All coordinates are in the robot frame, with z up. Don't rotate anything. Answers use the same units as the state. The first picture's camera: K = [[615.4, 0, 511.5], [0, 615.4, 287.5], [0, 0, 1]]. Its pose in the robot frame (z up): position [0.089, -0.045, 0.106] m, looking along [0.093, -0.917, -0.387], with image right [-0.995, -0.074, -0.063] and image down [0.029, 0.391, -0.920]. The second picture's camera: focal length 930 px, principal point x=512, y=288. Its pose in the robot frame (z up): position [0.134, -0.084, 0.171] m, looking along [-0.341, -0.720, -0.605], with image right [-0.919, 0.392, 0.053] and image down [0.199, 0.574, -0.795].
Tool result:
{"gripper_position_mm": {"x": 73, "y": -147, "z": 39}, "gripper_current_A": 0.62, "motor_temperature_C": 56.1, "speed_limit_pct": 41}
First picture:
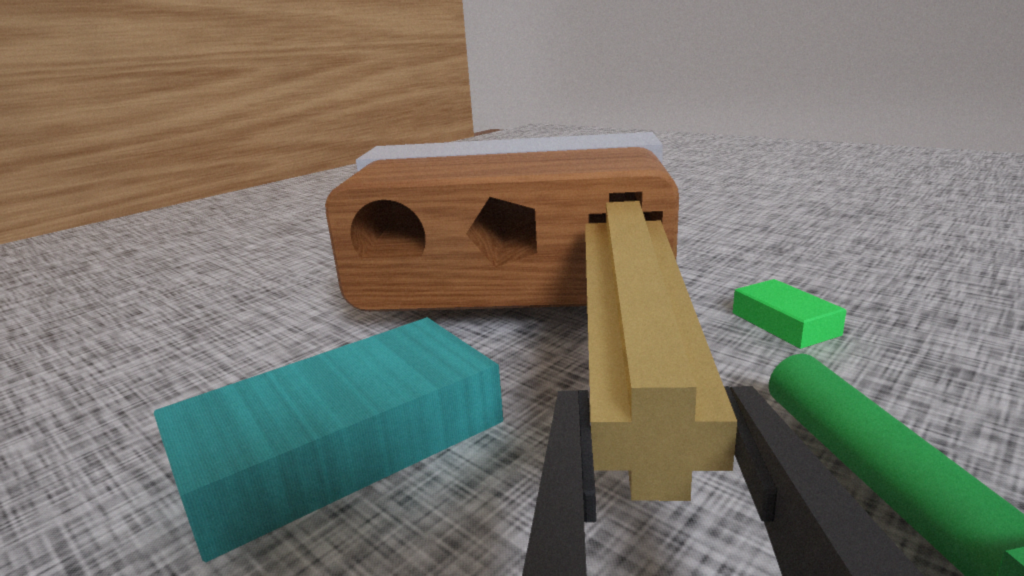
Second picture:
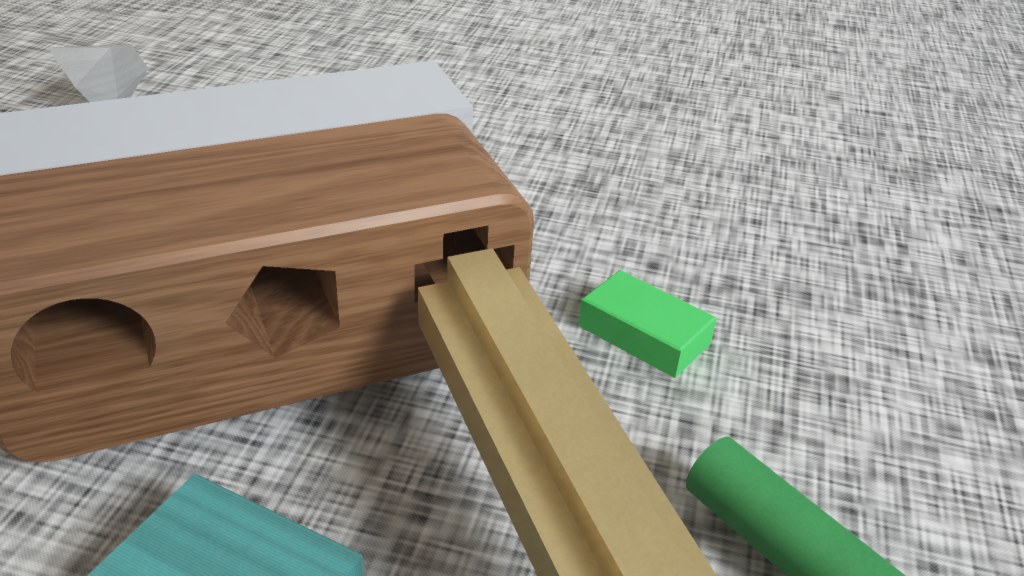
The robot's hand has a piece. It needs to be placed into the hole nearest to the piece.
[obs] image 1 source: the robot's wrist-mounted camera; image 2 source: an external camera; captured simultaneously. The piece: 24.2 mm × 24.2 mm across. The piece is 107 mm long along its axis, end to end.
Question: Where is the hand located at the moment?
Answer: {"x": 73, "y": -147, "z": 39}

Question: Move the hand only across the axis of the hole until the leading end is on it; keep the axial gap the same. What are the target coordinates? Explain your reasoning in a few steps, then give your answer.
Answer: Now at {"x": 73, "y": -147, "z": 39}
Move by {"x": -1, "y": 0, "z": 1}
x: 73 - 1 = 72
y: -147 + 0 = -147
z: 39 + 1 = 40
Answer: {"x": 72, "y": -147, "z": 40}

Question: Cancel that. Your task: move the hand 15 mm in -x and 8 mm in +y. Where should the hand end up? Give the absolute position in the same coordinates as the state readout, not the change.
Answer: {"x": 58, "y": -139, "z": 39}
